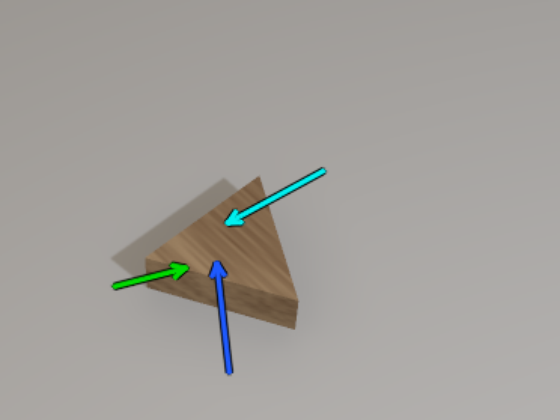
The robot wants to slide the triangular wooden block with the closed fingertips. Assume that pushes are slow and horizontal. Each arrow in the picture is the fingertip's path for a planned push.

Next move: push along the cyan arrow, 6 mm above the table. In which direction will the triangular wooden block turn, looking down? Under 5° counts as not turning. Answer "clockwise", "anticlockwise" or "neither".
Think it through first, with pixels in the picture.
The push goes from [323, 171] to [228, 222].
In the picture, it goes mostly left.
The center of mass is at [233, 258]. Projected to the push's height, it's at [233, 265].
The push's line passes above the center of mass.
Pushing left, above the center of mass, turns it counterclockwise.
Answer: anticlockwise
